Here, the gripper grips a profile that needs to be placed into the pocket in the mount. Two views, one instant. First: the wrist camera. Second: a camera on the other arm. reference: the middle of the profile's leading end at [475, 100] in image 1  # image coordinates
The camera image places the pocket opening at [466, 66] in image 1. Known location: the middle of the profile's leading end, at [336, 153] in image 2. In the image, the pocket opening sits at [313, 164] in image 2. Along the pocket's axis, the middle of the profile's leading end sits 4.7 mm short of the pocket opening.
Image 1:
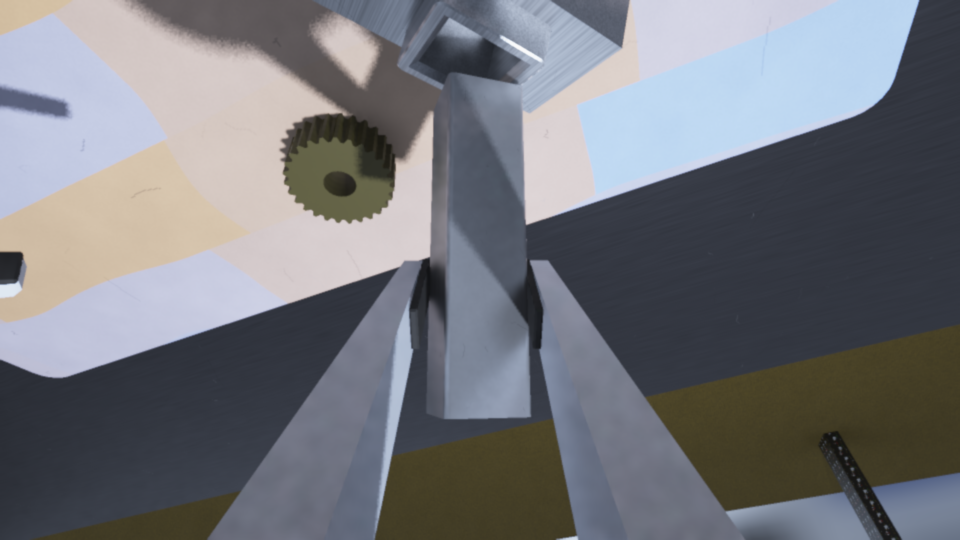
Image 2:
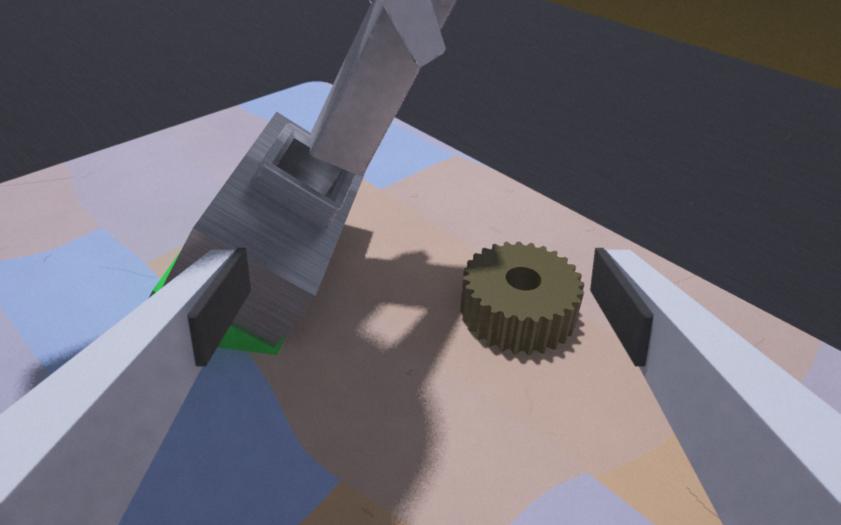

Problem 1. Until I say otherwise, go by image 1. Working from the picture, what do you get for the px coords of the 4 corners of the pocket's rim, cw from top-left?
[448, 23], [520, 65], [481, 100], [416, 66]
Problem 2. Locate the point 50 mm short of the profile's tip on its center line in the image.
[475, 279]
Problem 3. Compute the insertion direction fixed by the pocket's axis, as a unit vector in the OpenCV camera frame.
[0.20, -0.95, 0.22]
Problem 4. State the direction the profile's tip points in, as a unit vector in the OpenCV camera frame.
[0.00, -0.97, 0.23]
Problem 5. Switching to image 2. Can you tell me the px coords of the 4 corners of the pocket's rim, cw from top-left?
[296, 134], [345, 165], [331, 196], [278, 163]
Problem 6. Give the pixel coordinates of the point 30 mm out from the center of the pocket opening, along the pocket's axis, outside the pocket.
[354, 100]
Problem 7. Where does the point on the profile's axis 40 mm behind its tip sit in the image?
[387, 51]
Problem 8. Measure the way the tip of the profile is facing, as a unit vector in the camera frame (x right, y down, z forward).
[-0.48, 0.74, 0.47]
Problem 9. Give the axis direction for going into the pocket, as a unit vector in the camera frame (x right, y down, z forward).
[-0.54, 0.59, 0.60]
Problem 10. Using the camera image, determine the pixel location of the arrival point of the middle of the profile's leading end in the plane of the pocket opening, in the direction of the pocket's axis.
[330, 162]
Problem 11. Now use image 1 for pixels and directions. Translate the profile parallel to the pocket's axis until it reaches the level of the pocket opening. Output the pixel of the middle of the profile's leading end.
[479, 85]
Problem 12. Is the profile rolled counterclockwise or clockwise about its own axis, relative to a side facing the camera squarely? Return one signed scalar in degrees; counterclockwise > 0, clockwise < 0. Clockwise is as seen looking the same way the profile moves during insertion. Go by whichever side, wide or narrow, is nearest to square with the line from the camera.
-17
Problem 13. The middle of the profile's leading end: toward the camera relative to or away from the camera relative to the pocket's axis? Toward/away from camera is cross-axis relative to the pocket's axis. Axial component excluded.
away
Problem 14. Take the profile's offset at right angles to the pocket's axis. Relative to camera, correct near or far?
Near
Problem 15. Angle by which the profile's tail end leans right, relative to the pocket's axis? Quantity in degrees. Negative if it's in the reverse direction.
12
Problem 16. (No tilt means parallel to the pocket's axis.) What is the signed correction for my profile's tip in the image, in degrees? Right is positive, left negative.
12°
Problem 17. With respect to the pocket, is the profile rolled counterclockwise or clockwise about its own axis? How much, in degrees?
counterclockwise, 11 degrees
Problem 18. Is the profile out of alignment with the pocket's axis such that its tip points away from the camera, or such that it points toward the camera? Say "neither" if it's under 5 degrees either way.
neither
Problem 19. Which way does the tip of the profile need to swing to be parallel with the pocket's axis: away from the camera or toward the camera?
toward
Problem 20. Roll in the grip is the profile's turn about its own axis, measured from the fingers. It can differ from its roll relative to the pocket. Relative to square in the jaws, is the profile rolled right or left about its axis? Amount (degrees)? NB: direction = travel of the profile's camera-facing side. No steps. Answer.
right, 17 degrees
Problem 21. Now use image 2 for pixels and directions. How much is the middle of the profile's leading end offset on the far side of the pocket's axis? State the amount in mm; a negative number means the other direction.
6.8
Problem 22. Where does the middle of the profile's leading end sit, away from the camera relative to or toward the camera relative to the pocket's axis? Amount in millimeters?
away, 6.8 mm
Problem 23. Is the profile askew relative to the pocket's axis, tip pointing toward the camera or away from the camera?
toward
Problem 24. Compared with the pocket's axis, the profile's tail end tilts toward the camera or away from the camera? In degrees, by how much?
away, 10 degrees
